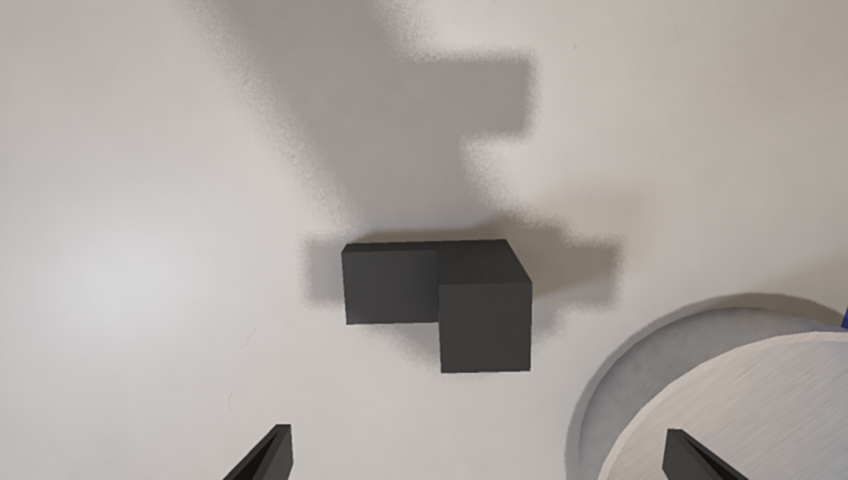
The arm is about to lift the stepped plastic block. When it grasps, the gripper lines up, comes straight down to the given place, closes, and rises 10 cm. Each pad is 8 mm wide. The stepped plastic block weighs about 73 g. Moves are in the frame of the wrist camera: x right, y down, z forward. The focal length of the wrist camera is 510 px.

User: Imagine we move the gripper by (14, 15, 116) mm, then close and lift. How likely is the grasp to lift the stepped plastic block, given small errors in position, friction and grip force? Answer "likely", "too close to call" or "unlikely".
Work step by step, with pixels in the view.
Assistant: Open fingertips: (399, 367) and (566, 369)
Their height above the table: 30 mm
Way in: clear.
Between the pads: nothing. They close 10 mm to the side of it.
Answer: unlikely

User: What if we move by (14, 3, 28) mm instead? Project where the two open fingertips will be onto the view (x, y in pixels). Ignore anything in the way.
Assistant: (381, 410) and (668, 414)

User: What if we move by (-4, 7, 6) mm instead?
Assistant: (279, 467) and (629, 471)

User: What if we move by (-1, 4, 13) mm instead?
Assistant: (302, 436) and (628, 440)
